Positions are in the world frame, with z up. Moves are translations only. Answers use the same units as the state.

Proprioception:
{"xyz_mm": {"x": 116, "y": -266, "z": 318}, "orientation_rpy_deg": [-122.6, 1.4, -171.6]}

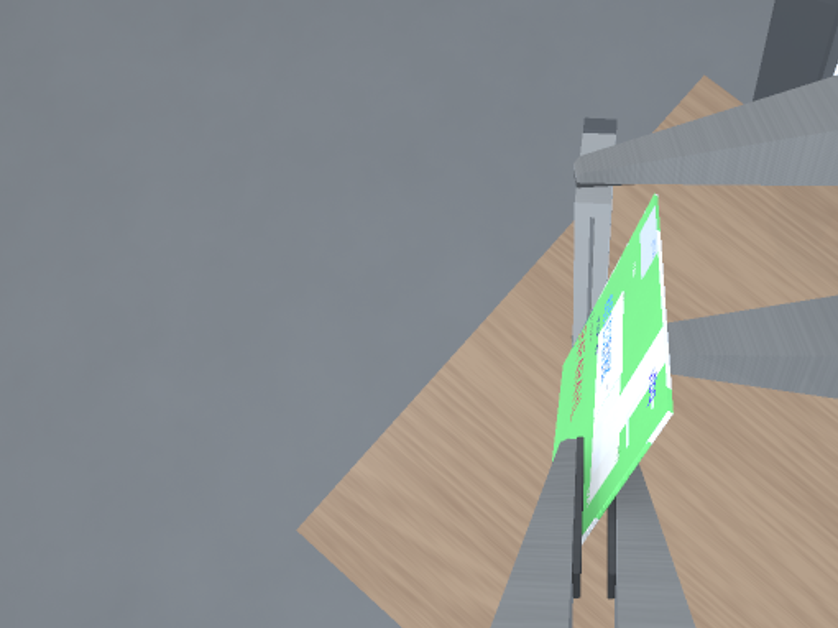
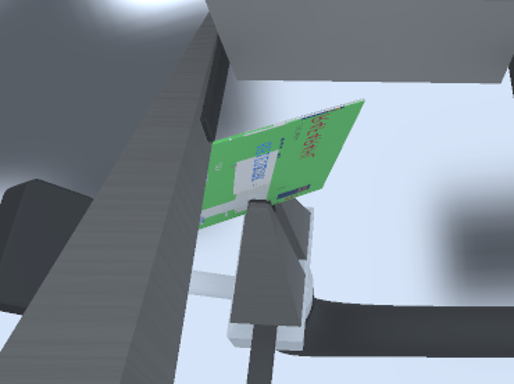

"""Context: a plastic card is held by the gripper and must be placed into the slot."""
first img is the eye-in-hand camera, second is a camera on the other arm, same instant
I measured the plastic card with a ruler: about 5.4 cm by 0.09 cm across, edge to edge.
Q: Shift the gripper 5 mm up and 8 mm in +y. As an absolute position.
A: {"x": 116, "y": -258, "z": 323}
